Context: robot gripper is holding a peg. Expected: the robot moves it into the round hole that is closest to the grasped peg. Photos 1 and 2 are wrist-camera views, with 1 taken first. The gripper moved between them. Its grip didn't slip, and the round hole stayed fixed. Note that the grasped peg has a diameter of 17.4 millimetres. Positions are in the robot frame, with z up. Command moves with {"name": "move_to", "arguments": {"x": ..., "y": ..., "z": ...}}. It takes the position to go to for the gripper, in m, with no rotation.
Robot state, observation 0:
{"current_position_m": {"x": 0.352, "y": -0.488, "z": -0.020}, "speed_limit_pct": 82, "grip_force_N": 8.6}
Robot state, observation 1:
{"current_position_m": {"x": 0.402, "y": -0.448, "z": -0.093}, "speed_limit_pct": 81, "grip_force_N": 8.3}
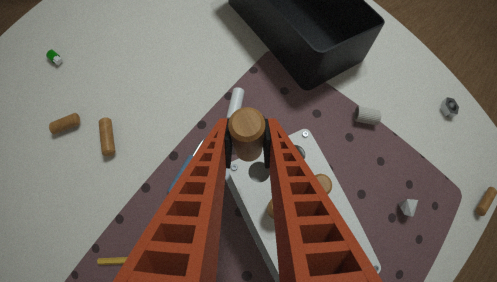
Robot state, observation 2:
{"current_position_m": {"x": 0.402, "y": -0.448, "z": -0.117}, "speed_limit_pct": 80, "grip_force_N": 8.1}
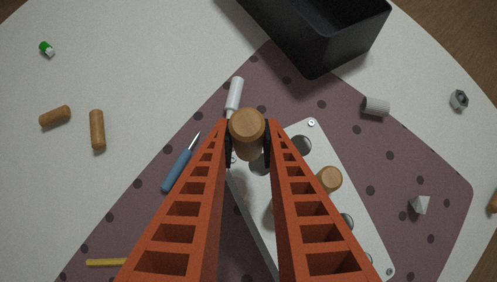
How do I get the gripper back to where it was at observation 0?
{"name": "move_to", "arguments": {"x": 0.352, "y": -0.488, "z": -0.020}}
